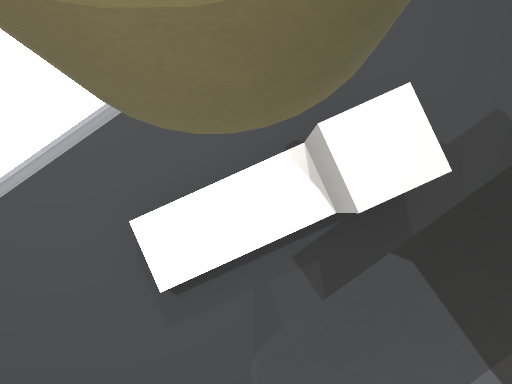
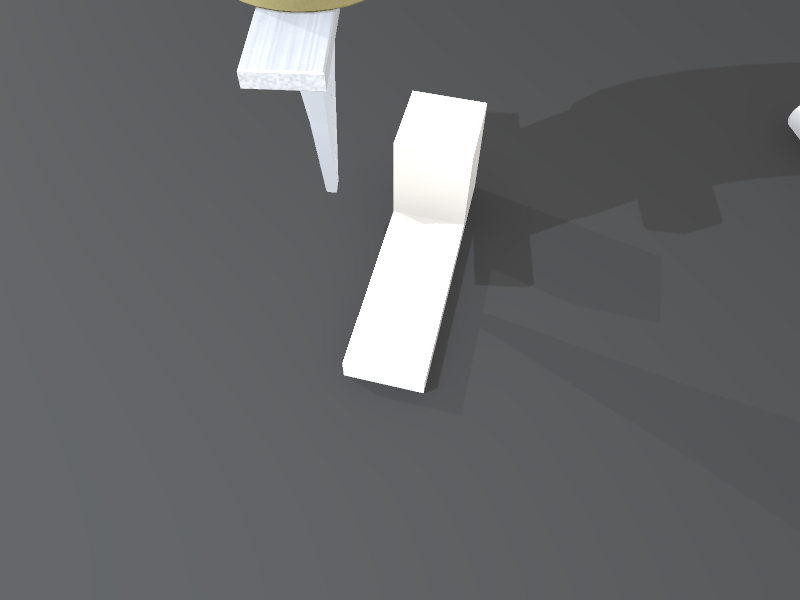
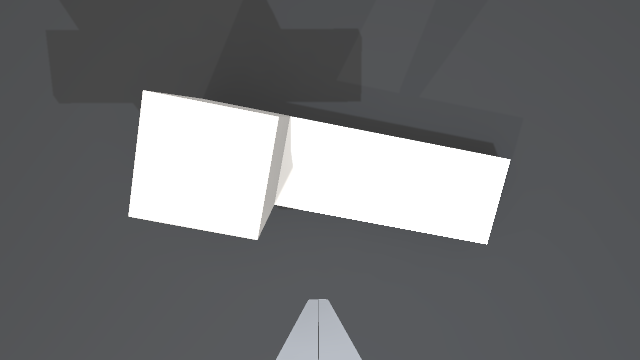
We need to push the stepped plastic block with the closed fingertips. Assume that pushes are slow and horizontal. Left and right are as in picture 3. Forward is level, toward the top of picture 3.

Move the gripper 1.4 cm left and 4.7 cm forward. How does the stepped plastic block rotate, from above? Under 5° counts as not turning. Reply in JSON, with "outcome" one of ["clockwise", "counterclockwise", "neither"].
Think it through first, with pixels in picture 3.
The push goes from (318, 304) to (270, 156).
In picture 3, it goes mostly up.
The center of mass is at (282, 165). Projected to the push's height, it's at (276, 174).
The push's line passes through the center of mass.
Pushing up, through the center of mass, slides it with almost no turn.
Answer: {"outcome": "neither"}
